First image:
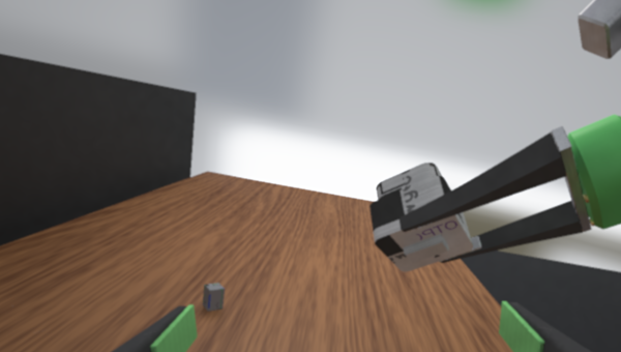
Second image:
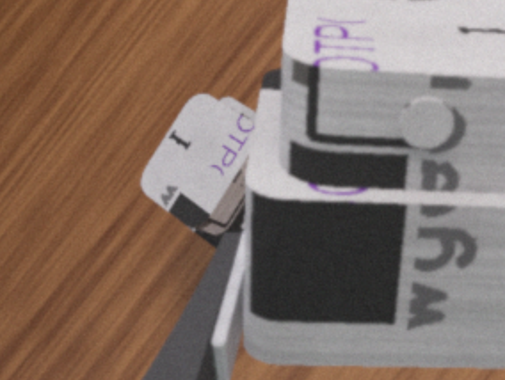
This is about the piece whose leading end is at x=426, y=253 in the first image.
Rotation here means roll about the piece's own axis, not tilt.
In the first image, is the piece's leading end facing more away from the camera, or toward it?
Toward
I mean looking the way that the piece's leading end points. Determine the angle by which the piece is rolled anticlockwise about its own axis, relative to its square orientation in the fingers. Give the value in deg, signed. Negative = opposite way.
5
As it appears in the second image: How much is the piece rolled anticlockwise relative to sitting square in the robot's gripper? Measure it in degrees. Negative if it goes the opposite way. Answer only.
5
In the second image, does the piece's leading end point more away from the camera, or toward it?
Away
